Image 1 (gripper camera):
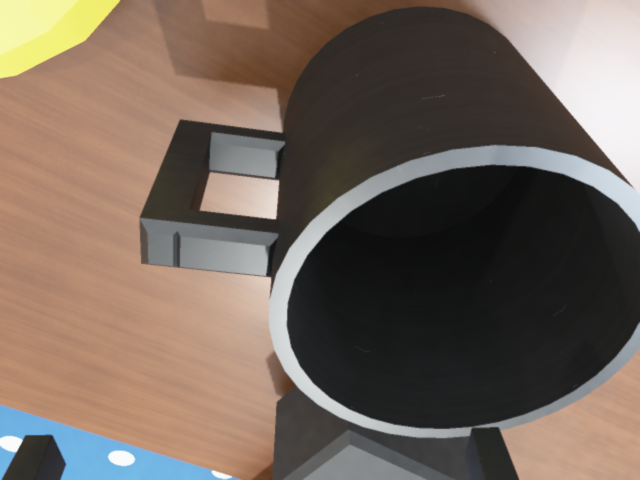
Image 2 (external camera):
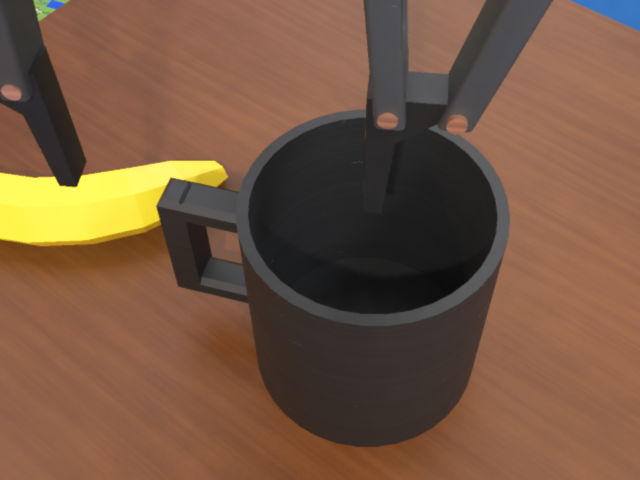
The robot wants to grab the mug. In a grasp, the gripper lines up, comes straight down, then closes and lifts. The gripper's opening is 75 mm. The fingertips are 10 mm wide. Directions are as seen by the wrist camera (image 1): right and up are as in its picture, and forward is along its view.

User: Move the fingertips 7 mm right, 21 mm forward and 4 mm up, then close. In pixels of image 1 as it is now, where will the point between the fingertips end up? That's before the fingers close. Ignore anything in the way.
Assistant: (307, 393)

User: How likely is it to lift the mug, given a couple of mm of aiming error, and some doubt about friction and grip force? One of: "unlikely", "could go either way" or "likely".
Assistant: could go either way

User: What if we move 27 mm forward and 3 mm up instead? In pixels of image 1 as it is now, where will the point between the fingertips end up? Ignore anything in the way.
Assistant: (275, 392)
